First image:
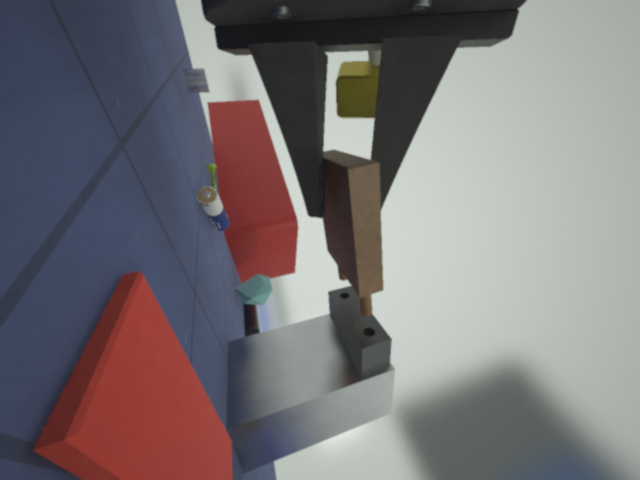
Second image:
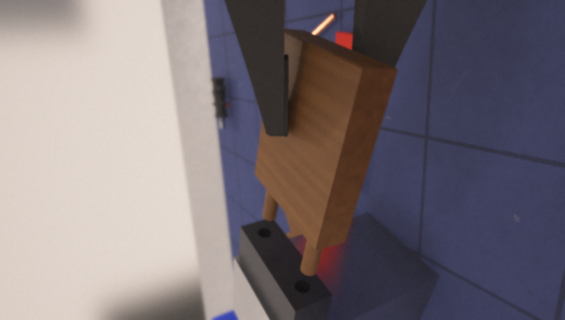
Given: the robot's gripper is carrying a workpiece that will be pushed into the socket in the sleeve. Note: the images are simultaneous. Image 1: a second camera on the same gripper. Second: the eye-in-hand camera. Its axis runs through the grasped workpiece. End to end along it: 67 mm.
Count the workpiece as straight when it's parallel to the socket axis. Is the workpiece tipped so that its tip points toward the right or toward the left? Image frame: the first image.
Its tip points toward the right.
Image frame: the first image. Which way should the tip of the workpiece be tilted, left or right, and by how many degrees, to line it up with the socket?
Left, 4 degrees
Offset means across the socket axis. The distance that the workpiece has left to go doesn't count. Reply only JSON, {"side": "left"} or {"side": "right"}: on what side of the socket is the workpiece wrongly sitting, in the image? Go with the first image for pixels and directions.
{"side": "left"}
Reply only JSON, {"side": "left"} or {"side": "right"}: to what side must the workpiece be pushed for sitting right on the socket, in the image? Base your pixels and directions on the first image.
{"side": "right"}
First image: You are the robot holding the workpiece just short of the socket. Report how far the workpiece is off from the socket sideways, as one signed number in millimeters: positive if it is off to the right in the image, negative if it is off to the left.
-1 mm
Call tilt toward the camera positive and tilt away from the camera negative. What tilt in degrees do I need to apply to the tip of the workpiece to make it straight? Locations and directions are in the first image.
+3°
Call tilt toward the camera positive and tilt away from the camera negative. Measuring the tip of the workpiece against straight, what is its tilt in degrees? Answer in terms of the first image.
-3°
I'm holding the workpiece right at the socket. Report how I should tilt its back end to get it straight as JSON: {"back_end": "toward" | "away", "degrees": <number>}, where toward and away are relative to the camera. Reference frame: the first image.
{"back_end": "away", "degrees": 3}
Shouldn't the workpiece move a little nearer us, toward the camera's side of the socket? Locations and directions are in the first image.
Yes
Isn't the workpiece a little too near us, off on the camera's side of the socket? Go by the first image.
No
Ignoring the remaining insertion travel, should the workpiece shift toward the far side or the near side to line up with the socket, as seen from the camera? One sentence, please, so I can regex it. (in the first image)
It should shift toward the near side.
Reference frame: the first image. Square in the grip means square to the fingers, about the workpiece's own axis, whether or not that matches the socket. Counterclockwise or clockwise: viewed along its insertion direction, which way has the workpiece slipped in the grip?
It has slipped counterclockwise in the grip.
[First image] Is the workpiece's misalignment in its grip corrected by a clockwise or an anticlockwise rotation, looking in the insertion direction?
Clockwise
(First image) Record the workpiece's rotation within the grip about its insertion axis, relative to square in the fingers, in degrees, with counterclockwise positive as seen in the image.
+27°
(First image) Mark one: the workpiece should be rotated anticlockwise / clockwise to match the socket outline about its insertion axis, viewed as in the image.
anticlockwise
